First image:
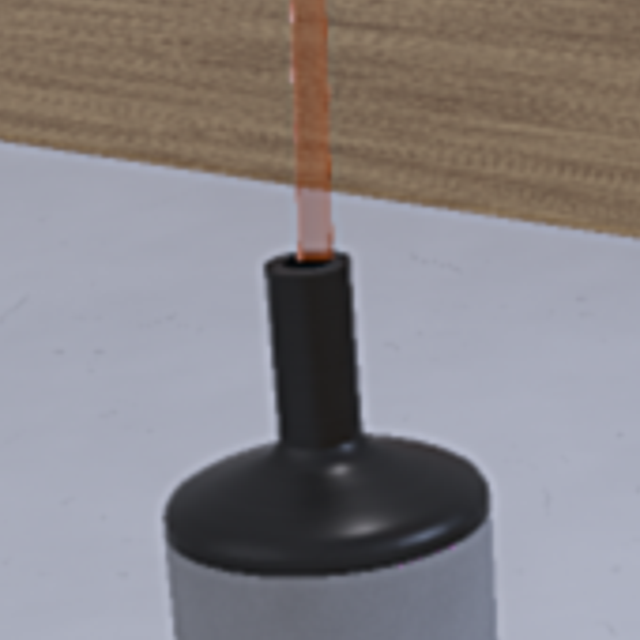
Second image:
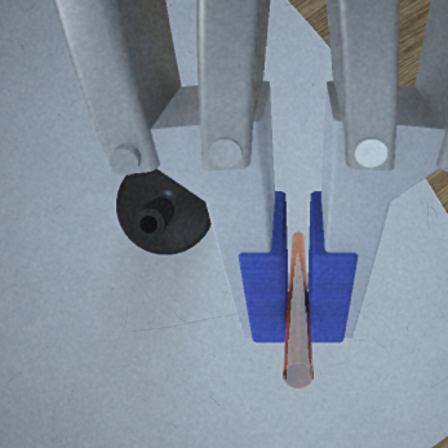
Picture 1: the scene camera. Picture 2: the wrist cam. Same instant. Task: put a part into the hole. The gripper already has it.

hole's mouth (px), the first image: (307, 262)
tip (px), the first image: (315, 257)
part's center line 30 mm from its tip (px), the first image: (309, 46)
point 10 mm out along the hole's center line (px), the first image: (302, 204)
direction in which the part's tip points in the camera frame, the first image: [0.05, 0.94, 0.33]
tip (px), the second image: (298, 237)
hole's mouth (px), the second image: (148, 224)
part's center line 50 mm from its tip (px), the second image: (298, 273)
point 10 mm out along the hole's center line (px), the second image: (144, 229)
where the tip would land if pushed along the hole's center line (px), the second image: (291, 226)
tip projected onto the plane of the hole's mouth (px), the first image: (325, 383)

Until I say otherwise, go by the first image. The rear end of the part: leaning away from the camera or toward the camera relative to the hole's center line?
away

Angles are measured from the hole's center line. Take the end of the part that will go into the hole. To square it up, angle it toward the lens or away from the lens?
Away from the lens

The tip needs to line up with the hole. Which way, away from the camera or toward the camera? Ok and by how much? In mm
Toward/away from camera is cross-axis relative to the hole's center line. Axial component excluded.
away, 66.7 mm

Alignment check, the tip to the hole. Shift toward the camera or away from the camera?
away

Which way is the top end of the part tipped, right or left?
It's tipped right.

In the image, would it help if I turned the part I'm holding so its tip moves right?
Yes

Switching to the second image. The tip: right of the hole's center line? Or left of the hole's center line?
right

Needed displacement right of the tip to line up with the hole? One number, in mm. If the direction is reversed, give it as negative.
-66.5
